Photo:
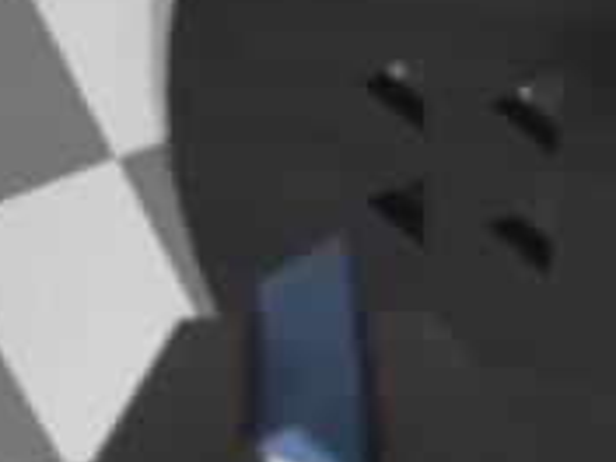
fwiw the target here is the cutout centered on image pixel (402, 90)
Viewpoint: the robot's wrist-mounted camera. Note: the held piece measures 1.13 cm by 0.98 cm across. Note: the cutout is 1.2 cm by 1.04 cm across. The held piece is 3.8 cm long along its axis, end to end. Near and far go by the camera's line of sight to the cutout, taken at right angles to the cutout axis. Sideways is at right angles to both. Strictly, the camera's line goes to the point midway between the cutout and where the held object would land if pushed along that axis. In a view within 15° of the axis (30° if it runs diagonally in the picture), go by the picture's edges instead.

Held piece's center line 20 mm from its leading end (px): (320, 355)
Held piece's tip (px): (315, 278)
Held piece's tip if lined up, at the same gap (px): (254, 190)
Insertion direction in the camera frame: [0.45, -0.48, 0.75]
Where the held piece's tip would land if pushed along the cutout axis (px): (451, 165)
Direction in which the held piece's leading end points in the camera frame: [-0.09, -0.46, 0.88]
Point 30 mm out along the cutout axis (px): (290, 166)
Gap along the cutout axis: 3.79 cm
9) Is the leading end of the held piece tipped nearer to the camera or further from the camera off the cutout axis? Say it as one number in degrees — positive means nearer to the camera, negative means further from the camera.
-28
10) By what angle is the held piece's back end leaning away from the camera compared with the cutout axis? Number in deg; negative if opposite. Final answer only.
-28
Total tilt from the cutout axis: 32°
